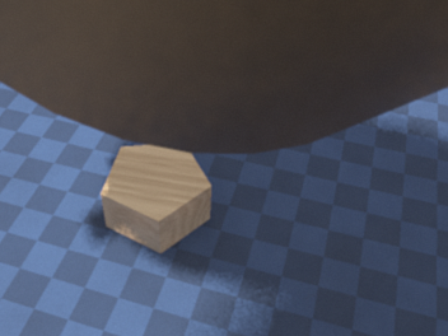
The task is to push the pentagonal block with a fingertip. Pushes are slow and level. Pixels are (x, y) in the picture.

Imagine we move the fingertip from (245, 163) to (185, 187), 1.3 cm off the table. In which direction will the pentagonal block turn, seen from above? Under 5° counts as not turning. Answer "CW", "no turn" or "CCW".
CW
